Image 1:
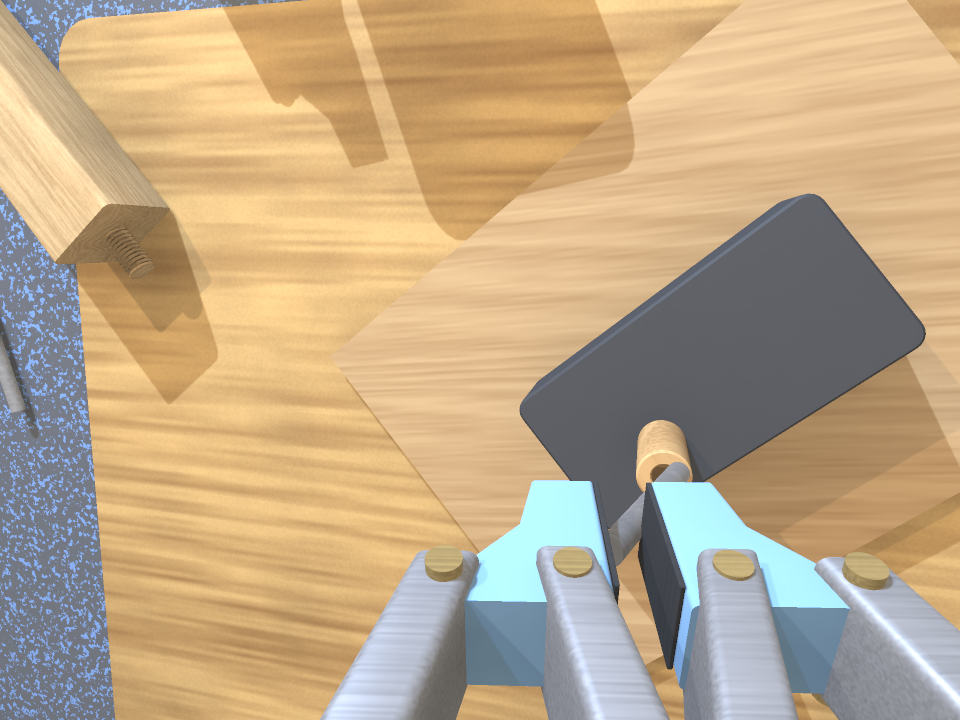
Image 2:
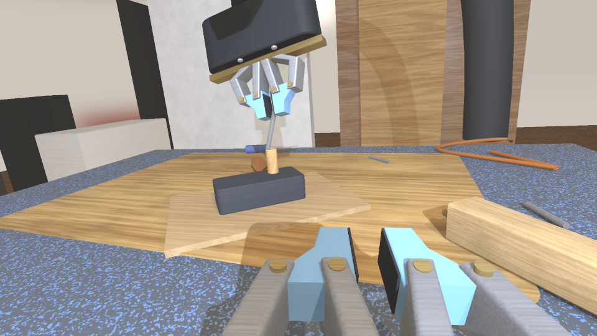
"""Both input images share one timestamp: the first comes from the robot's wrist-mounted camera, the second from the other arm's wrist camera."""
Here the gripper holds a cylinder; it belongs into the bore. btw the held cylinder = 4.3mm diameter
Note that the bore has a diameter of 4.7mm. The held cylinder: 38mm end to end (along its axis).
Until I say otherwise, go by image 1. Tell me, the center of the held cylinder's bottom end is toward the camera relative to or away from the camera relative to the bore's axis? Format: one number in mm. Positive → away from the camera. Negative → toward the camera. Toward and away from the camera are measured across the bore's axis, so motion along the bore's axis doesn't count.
-1.0
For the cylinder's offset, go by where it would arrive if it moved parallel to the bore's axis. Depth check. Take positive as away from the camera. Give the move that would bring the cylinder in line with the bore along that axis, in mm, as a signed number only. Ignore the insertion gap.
+1.0
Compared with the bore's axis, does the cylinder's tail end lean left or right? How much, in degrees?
16.8° left
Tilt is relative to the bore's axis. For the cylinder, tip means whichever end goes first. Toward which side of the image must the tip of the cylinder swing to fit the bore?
Left
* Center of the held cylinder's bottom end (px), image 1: (678, 472)
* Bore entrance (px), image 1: (664, 477)
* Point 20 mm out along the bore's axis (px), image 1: (666, 518)
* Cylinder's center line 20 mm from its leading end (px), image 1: (646, 509)
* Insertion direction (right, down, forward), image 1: [0.25, -0.16, 0.96]
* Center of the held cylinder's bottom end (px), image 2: (267, 148)
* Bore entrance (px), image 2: (271, 148)
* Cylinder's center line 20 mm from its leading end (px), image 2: (271, 127)
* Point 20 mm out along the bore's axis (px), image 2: (268, 127)
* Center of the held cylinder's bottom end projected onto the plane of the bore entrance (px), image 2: (267, 149)
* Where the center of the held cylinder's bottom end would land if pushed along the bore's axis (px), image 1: (678, 471)
